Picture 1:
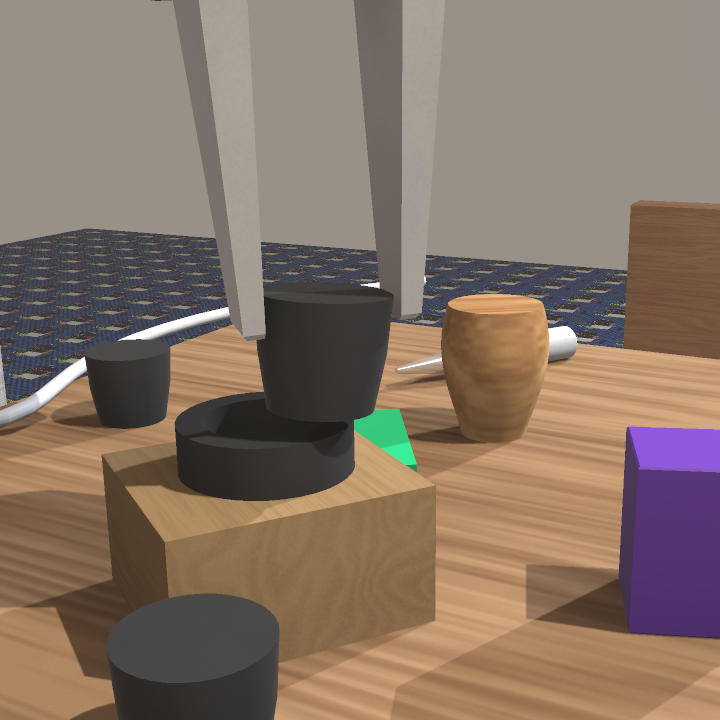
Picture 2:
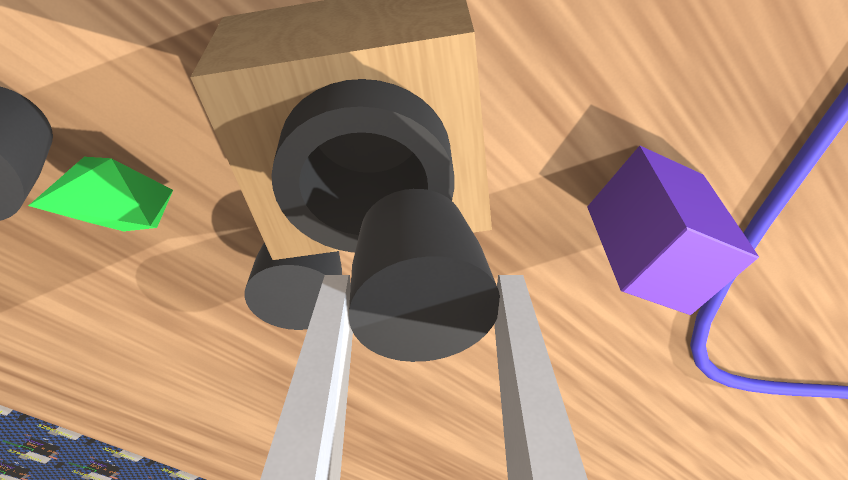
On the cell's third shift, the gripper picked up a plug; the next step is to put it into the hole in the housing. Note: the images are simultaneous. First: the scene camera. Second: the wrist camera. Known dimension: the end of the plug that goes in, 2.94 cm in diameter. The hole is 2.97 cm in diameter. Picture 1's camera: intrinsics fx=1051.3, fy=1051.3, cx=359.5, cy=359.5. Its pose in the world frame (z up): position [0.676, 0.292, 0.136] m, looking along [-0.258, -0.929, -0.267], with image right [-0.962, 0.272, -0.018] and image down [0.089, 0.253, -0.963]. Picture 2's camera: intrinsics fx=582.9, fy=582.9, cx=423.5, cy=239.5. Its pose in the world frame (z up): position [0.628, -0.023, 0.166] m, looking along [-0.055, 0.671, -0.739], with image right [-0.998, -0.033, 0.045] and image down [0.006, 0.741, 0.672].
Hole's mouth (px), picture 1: (264, 417)
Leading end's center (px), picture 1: (320, 407)
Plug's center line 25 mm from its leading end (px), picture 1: (323, 299)
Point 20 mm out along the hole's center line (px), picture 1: (261, 335)
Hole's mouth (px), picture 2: (364, 187)
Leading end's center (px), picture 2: (412, 231)
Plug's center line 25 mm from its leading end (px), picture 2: (424, 307)
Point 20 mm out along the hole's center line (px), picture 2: (361, 246)
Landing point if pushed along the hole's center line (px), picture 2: (412, 219)
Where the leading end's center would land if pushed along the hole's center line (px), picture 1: (321, 425)
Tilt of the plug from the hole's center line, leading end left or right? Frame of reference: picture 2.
Left
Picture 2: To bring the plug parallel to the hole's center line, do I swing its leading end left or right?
Right
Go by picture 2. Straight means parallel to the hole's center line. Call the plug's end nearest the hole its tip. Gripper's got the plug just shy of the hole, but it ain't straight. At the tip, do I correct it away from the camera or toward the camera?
Toward
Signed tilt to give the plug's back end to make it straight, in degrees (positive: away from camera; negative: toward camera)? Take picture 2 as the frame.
+2.1°
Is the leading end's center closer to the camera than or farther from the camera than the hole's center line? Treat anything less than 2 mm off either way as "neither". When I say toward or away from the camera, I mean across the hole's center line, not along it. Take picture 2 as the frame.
Farther
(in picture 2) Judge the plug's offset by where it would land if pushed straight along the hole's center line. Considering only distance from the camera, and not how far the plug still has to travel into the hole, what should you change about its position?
Move it closer to the camera
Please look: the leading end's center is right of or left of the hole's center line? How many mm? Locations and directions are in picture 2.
Right, 11.3 mm
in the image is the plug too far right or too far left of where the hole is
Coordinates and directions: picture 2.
too far right
